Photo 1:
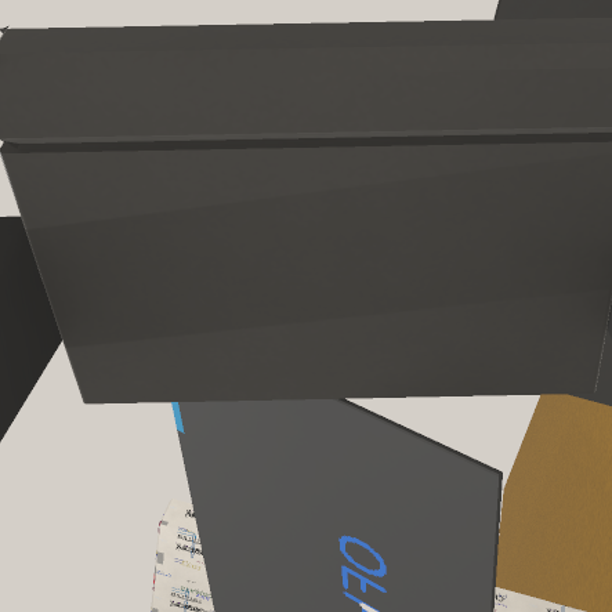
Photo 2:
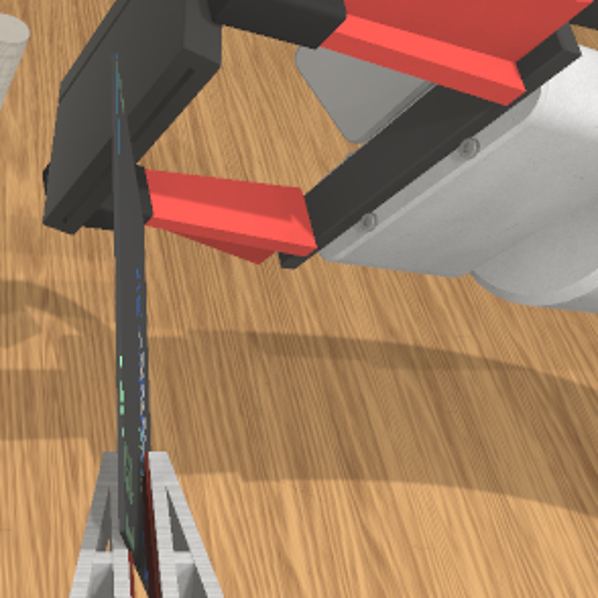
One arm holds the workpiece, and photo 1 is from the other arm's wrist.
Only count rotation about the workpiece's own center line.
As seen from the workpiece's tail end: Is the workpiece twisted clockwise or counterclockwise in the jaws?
counterclockwise

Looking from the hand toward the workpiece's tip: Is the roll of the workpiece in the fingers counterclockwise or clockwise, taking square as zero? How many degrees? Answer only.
counterclockwise, 9 deg

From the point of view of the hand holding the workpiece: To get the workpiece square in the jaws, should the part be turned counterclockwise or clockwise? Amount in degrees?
clockwise, 9 deg

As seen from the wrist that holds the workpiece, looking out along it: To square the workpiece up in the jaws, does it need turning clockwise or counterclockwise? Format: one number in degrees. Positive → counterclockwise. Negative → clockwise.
-9
